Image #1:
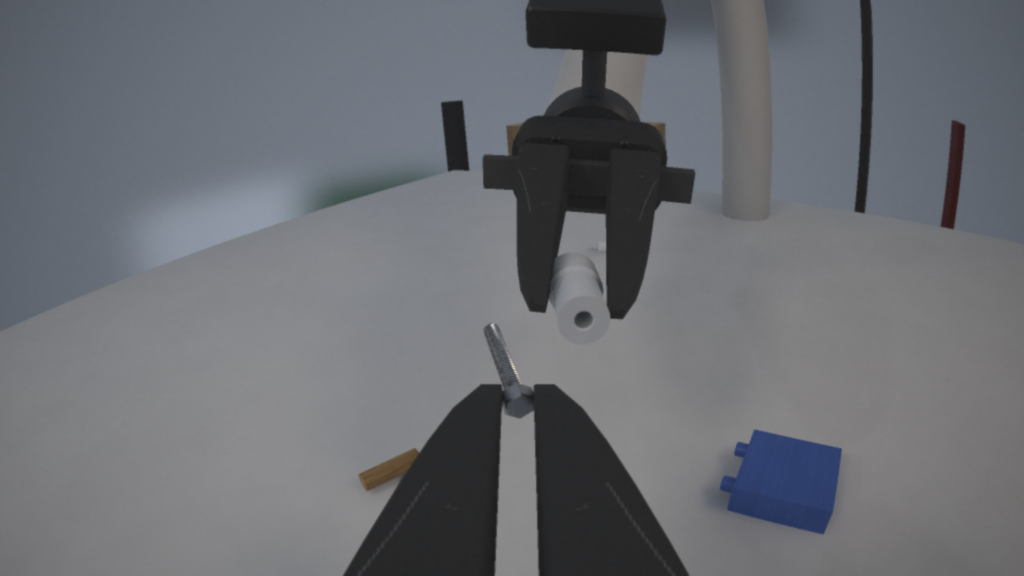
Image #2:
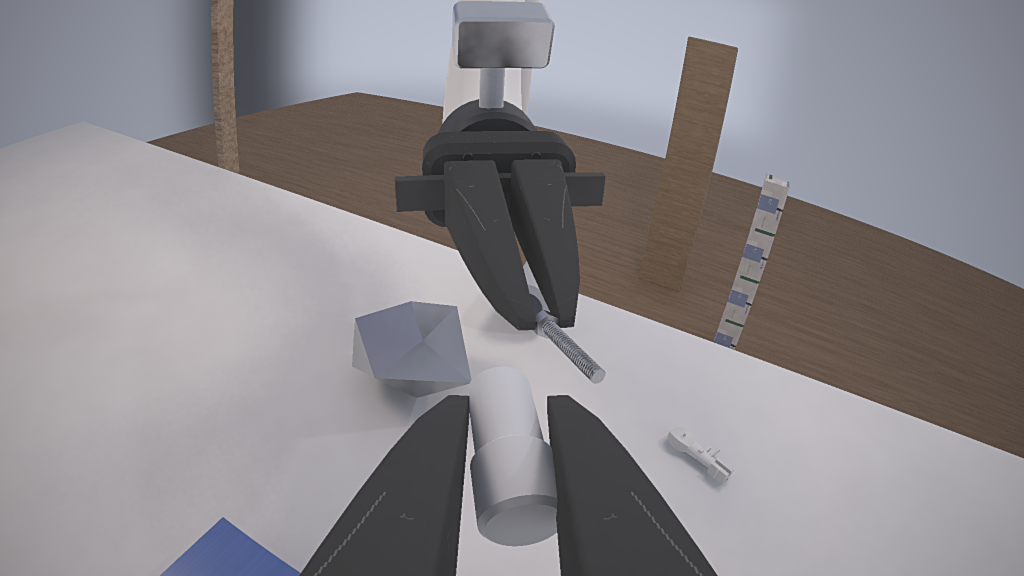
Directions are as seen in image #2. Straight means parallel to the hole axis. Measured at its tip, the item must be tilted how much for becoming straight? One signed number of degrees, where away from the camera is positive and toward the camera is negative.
+4°

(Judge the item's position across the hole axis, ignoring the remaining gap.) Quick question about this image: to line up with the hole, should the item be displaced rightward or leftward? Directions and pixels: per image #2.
It should be displaced leftward.

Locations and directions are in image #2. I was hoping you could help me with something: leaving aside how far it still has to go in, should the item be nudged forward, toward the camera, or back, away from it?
forward

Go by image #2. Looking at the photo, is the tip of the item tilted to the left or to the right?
To the right.
